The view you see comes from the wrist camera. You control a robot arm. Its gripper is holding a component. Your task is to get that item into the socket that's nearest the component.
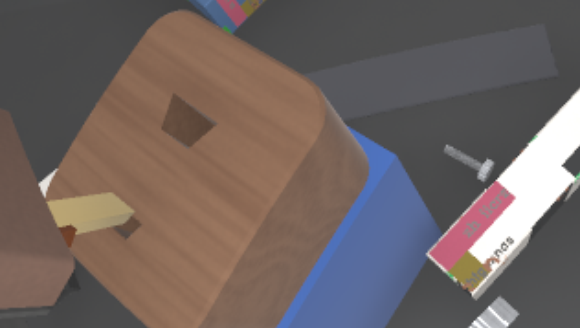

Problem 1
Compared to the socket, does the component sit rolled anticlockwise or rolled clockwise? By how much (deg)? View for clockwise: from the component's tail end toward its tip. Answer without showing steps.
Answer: 1° clockwise
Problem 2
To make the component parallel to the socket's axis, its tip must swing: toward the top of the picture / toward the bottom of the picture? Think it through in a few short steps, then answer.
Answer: Tip at (120, 209)
10 mm back along its center line: (75, 218)
If it were straight, that would be at (77, 193)
The difference has a component of 24.2 px toward the bottom of the picture
At about 7.9 px/mm, that's 24.2 / 7.9 = 3.1 mm
Its tail end leans asin(3.1 / 10) = 18° that way, so its tip points toward the top of the picture
So: Down
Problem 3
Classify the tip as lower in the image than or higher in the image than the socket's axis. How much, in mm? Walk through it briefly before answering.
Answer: Tip at (120, 209), socket at (122, 222)
Gap along the axis ≈ 1.2 mm
Pushed straight in, it lands at (125, 211)
Its miss has a component of 11.7 px toward the top of the picture
Scale that way ≈ 7.01 px/mm
Offset = 11.7 / 7.01 = 1.7 mm
So: 1.7 mm higher
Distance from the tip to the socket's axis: 1.7 mm
